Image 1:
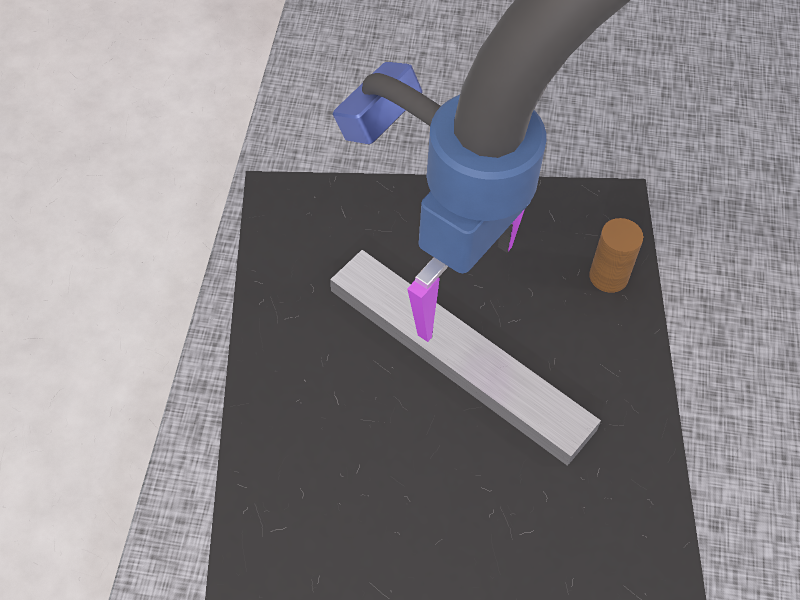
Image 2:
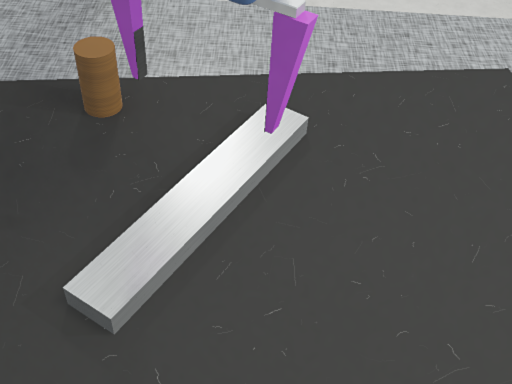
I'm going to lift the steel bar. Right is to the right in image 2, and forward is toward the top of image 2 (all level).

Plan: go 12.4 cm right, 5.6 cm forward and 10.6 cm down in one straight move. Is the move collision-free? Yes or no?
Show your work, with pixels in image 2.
Path of the gripper's tip: (202, 101) to (359, 172)
Height above the table: 9.6 cm to -1.1 cm
After 12.9 cm, a finger hits the steel bar at (273, 139).
Answer: No
